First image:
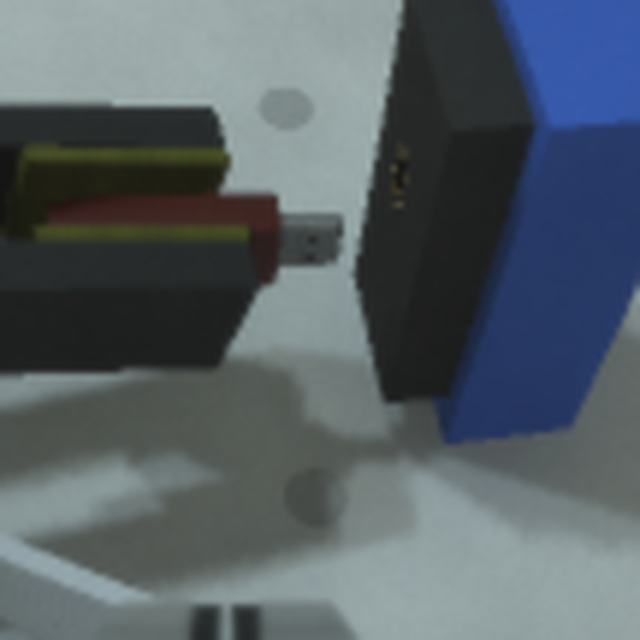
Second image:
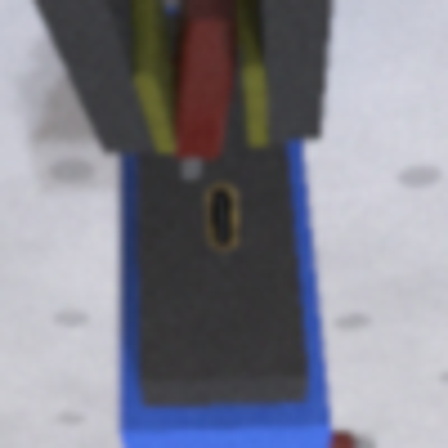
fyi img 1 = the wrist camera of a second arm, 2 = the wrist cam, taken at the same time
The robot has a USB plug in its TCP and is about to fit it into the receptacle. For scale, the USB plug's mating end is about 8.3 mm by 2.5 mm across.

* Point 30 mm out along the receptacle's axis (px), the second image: (221, 76)
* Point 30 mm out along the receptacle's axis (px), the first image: (128, 203)
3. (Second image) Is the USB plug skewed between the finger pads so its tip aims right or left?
Left
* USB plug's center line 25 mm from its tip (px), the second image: (206, 26)
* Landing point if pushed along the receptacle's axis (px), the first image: (400, 233)
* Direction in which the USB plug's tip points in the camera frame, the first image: [1.00, -0.02, 0.07]
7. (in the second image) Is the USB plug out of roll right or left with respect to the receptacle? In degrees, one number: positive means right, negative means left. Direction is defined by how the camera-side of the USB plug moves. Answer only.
0
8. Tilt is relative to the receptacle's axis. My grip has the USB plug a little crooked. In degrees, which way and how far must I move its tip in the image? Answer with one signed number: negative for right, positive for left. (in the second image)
-6°
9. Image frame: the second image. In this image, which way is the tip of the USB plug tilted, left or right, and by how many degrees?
Left, 6 degrees
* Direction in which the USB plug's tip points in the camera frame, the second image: [-0.04, 0.55, 0.83]
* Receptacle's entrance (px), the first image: (399, 177)
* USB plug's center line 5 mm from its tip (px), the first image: (295, 239)
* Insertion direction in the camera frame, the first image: [0.99, -0.10, 0.12]
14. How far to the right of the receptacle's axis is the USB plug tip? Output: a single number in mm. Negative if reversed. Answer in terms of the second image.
-4
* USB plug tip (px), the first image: (339, 239)
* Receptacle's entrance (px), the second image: (222, 216)
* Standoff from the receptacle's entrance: 7 mm
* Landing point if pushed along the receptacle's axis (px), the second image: (191, 180)
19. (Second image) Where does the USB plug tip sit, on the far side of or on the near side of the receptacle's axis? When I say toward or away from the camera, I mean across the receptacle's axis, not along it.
Far side
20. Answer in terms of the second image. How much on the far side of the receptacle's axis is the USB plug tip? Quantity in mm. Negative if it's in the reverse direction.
5
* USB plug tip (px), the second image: (189, 151)
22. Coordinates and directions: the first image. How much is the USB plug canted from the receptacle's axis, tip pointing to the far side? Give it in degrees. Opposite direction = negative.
-3
